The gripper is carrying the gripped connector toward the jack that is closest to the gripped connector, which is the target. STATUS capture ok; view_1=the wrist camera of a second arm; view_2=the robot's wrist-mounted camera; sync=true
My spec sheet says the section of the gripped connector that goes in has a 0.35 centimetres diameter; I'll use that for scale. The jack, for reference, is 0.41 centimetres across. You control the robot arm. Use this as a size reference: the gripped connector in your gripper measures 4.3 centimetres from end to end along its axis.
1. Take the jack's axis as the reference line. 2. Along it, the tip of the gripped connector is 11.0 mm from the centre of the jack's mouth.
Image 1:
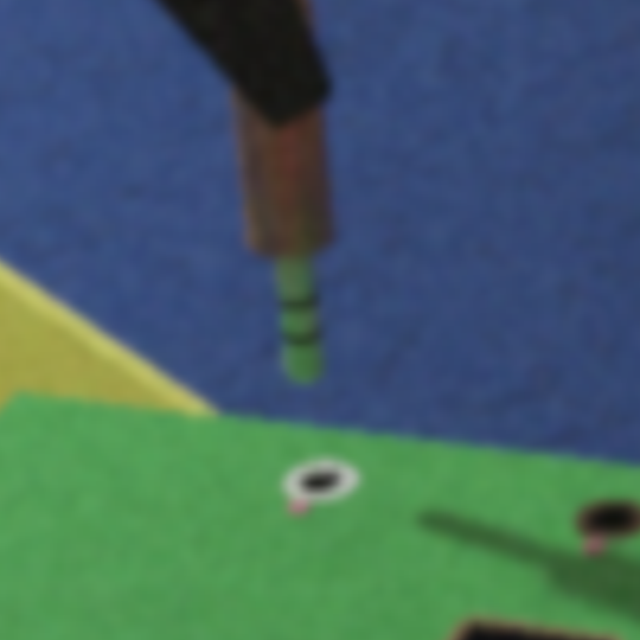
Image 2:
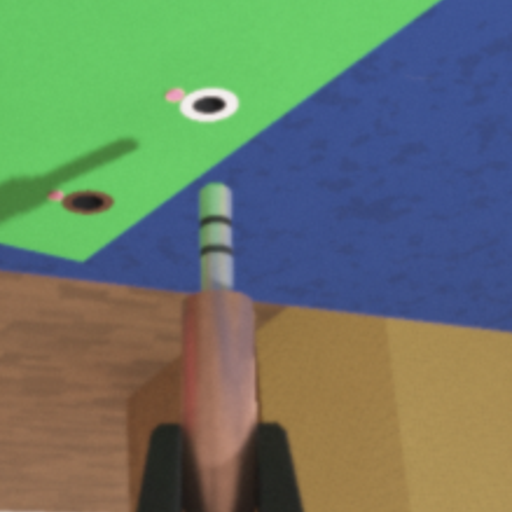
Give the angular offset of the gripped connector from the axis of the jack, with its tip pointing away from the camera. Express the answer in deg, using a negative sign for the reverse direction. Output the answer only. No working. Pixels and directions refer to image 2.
-1
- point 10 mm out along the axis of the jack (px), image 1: (308, 385)
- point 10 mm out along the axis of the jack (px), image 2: (214, 180)
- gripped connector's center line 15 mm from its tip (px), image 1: (291, 228)

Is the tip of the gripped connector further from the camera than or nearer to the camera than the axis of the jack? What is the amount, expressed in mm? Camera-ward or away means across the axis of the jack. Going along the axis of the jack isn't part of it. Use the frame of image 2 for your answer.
0.0 mm

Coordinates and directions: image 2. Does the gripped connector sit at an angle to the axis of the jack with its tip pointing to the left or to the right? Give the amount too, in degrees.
3° right

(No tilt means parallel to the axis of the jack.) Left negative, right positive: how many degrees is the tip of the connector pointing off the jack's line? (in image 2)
3°
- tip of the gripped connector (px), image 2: (215, 188)
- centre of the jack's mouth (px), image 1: (320, 481)
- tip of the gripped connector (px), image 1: (307, 375)
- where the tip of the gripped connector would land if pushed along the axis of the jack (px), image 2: (209, 104)
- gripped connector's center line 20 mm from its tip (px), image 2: (217, 356)
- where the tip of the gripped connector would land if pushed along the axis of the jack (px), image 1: (320, 481)
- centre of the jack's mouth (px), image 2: (209, 104)
